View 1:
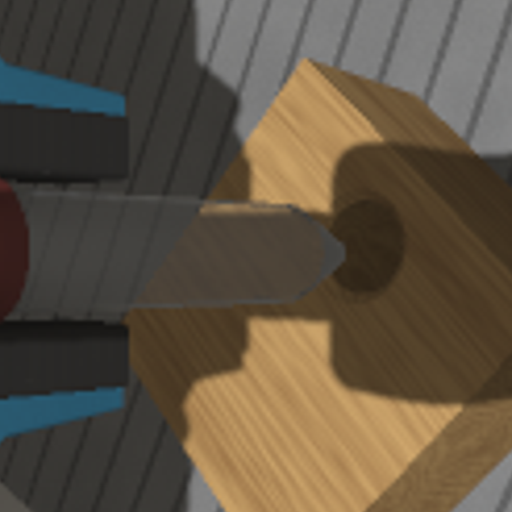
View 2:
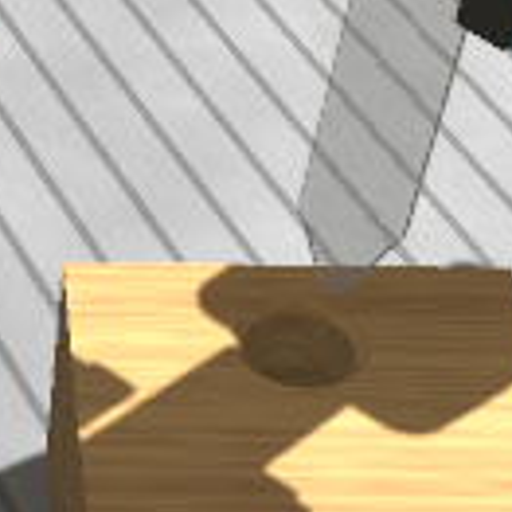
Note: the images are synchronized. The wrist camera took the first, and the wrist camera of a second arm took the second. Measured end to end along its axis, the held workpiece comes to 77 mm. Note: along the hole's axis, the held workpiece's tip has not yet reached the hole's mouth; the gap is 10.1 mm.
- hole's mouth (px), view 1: x=357, y=246
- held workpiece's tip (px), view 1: x=336, y=253
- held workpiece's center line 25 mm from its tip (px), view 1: x=237, y=252
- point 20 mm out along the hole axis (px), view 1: x=287, y=237
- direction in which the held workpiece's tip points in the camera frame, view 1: [0.76, 0.01, 0.65]
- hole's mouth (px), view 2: x=300, y=340
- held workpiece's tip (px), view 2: x=334, y=286
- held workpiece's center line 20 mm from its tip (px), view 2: x=363, y=180
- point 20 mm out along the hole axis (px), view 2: x=321, y=234
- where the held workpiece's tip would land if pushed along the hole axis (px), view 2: x=323, y=338
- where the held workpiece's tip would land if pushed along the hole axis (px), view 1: x=370, y=257

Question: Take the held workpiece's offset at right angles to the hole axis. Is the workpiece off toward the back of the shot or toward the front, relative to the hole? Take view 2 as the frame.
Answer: Toward the back

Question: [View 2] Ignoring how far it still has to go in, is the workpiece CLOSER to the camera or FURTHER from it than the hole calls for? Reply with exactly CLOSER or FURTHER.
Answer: FURTHER

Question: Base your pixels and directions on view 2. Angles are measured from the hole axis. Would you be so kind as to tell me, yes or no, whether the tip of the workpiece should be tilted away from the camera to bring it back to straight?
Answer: No

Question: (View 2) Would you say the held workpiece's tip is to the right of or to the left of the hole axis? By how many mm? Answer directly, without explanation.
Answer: 3 mm right

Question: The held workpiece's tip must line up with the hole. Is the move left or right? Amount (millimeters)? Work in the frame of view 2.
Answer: 3 mm left

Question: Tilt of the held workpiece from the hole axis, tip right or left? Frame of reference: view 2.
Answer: left

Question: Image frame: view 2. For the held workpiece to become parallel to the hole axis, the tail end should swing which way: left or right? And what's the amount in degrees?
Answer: 3° left
